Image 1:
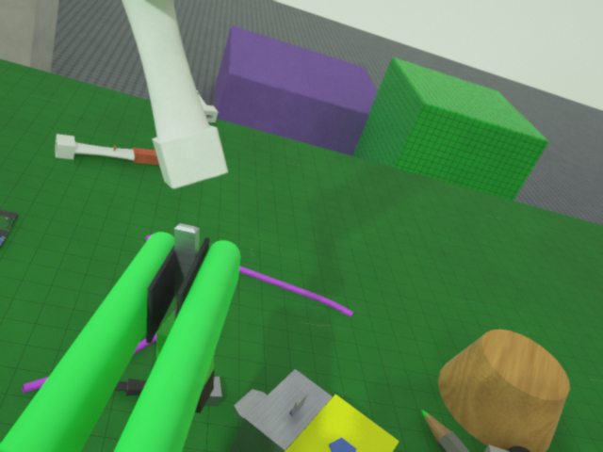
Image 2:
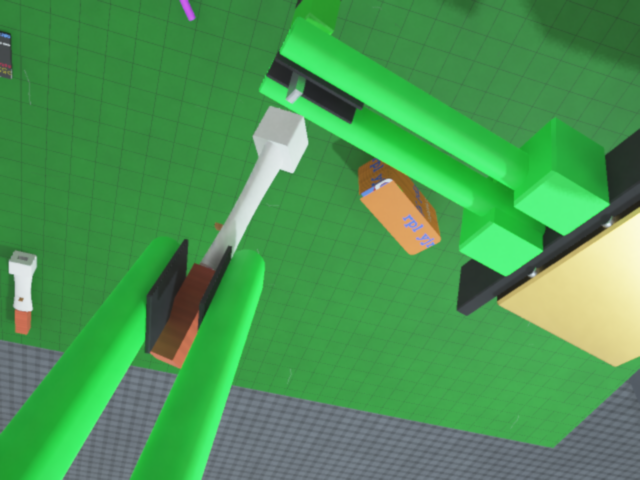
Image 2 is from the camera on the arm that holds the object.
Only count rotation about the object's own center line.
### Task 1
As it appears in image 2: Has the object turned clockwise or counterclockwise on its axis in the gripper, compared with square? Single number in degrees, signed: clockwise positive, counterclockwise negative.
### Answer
-9
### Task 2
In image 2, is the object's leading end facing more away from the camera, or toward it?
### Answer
Away
